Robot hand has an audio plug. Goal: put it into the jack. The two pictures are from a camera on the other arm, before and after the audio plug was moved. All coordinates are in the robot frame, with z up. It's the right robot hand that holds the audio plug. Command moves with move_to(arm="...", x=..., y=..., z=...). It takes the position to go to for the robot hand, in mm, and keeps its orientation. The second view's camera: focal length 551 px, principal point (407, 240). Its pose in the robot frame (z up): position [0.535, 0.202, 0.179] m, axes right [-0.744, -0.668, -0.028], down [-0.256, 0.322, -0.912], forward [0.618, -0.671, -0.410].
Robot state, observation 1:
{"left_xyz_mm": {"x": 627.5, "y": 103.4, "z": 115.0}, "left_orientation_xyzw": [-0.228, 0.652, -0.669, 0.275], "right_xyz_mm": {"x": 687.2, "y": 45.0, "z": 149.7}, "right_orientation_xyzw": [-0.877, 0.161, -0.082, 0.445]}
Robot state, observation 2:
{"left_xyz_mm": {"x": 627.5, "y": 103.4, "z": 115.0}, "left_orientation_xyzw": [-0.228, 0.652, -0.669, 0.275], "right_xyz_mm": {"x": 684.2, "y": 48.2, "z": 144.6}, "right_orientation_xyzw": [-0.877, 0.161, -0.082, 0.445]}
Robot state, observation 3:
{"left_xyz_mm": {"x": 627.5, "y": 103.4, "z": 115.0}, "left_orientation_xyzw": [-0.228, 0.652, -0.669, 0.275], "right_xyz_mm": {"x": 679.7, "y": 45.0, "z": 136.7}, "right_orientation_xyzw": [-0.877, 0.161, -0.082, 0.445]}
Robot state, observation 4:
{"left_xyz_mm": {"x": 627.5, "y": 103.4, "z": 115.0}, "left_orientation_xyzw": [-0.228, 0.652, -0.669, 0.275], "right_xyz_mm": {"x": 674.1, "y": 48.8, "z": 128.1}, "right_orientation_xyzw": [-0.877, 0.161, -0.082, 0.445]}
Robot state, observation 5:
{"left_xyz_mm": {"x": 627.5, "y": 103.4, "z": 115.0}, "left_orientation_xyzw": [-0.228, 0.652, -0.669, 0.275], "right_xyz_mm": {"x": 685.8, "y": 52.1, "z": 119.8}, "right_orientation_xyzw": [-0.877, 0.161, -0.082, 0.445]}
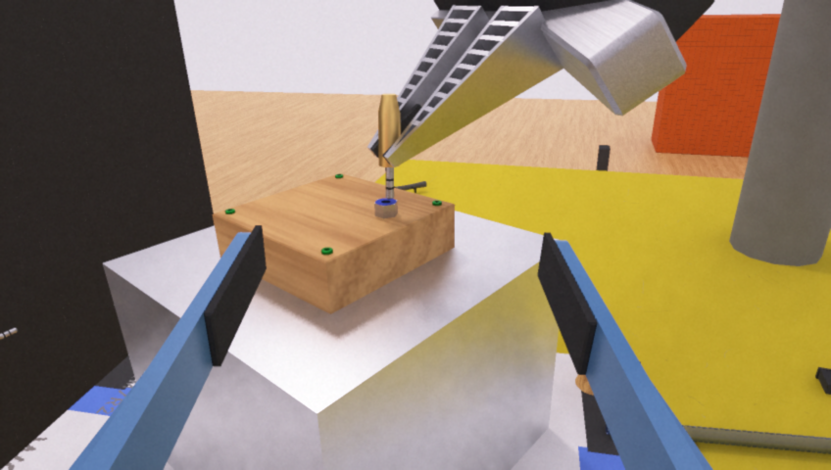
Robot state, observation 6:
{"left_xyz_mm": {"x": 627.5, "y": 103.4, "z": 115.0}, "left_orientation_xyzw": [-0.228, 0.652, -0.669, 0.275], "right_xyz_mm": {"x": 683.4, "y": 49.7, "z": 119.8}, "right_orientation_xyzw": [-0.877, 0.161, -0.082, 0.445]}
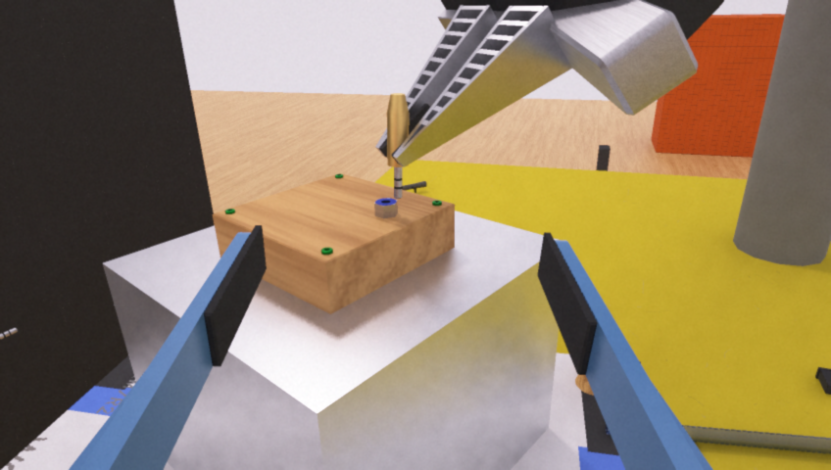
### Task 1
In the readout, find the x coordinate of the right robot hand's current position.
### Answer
683.4 mm
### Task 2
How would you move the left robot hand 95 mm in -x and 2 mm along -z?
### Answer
move_to(arm="left", x=532.5, y=103.4, z=113.0)
